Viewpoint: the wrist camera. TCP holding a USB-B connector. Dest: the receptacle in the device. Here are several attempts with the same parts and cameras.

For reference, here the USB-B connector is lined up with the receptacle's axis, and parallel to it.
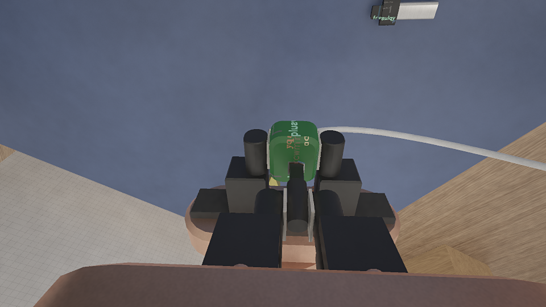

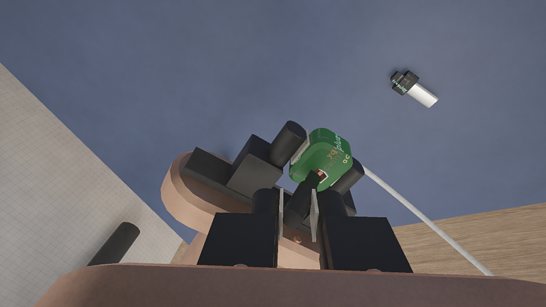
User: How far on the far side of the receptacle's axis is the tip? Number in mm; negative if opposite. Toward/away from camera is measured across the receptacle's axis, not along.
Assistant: -1.8
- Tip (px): (313, 178)

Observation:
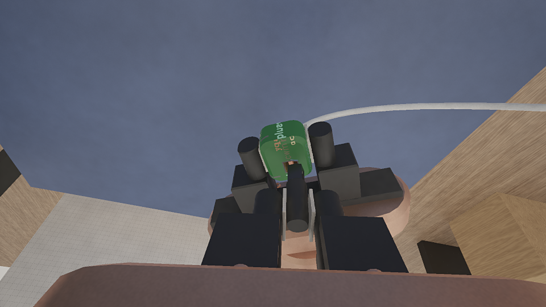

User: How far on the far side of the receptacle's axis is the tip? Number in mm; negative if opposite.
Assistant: -4.2
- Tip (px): (296, 168)

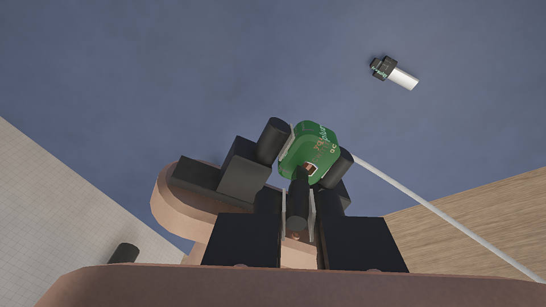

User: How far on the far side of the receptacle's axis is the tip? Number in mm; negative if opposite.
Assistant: -0.7
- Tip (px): (300, 171)

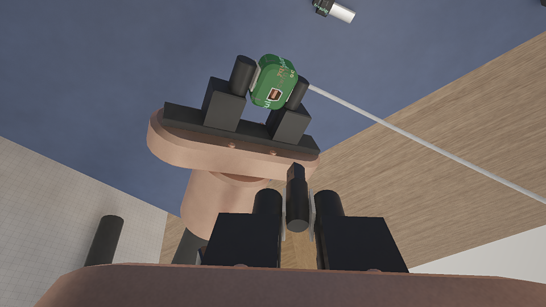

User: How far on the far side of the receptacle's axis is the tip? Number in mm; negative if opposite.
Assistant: 2.6
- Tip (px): (296, 168)

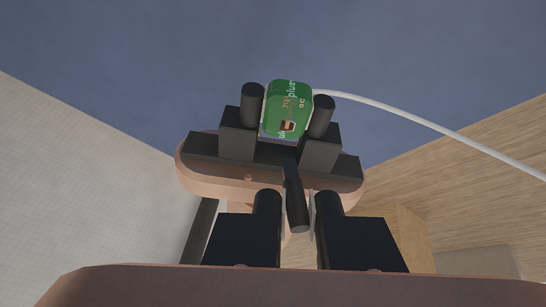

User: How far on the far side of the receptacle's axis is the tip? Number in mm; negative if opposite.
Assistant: -0.4
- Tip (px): (288, 162)

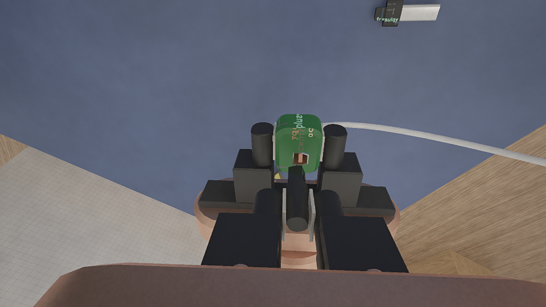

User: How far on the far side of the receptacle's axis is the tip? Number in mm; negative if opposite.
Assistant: 0.0
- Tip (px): (297, 170)

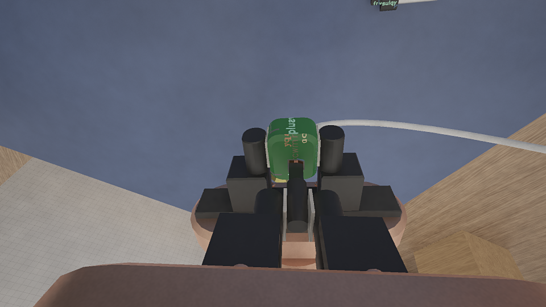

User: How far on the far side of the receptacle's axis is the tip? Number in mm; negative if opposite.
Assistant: 1.3
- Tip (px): (296, 167)
